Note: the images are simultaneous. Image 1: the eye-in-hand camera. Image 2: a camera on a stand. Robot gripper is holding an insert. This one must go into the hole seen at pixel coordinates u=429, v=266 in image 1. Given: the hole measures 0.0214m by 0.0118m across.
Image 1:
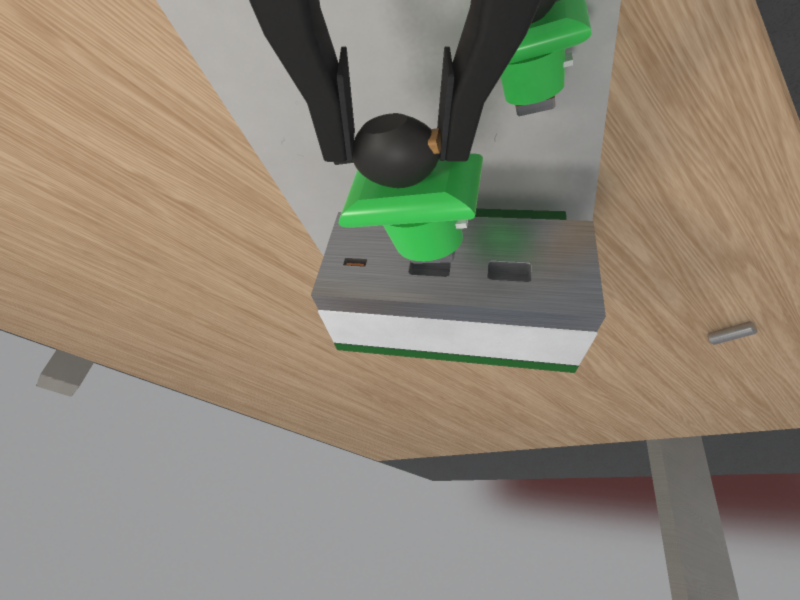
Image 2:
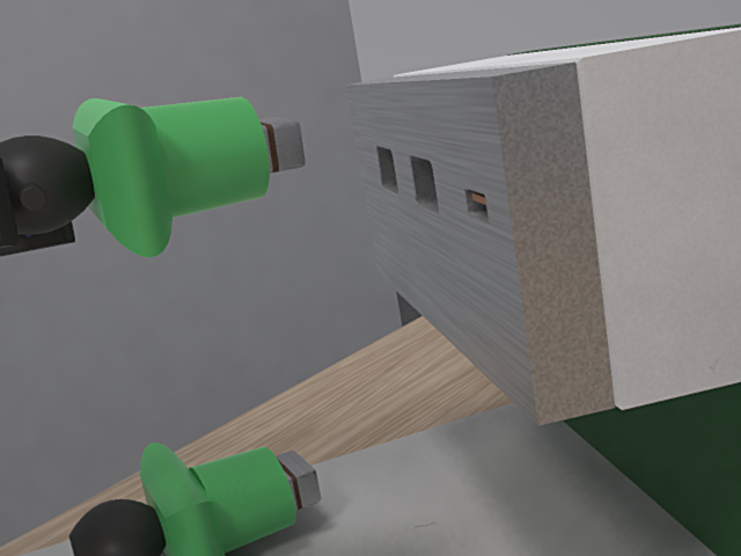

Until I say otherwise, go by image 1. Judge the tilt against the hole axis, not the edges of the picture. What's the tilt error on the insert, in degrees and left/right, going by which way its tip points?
11° right
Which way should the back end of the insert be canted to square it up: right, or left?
It should be canted right.
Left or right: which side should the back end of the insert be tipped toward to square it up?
Right
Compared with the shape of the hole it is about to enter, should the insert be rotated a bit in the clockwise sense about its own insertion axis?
No
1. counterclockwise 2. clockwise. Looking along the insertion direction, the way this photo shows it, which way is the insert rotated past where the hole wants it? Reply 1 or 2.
2
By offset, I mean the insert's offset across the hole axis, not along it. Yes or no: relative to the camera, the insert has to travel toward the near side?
No
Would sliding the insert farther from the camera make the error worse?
No
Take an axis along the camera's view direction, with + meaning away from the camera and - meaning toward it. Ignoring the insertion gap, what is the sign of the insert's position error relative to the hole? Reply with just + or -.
-
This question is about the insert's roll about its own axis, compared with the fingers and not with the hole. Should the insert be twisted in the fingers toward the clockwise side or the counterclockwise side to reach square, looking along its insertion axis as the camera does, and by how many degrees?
the counterclockwise side, 12 degrees
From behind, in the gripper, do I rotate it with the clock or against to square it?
against
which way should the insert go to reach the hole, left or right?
left
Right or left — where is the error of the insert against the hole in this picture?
Right
